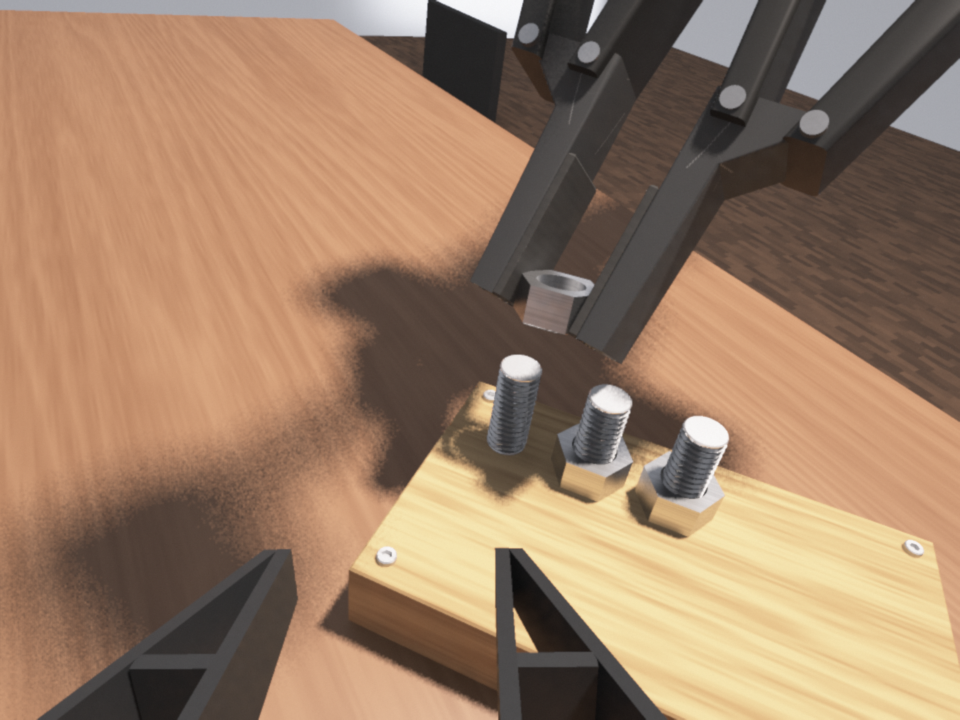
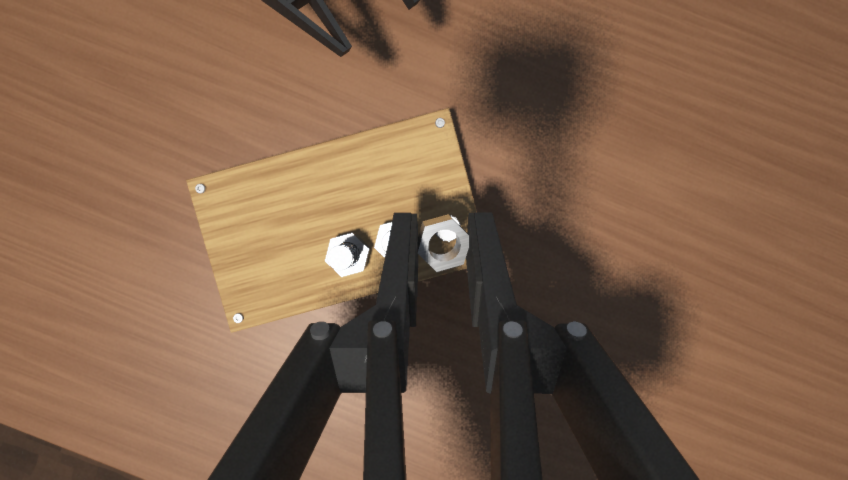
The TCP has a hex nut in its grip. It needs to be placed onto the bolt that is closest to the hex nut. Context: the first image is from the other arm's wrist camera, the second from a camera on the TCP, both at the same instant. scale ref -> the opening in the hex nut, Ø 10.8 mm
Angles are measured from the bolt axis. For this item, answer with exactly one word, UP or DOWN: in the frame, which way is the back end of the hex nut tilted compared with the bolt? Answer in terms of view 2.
DOWN
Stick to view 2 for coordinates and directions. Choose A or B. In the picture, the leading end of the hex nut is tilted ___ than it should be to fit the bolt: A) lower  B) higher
B
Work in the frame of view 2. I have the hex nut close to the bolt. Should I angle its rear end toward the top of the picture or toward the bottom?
Top
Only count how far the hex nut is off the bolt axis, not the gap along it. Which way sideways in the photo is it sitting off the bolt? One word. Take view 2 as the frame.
left
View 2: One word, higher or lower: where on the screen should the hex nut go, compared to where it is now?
higher
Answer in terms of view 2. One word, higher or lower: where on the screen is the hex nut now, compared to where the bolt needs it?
lower
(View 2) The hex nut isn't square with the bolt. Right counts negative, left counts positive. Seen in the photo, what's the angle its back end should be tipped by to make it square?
5°
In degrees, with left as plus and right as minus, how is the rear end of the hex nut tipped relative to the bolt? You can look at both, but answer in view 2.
-5°
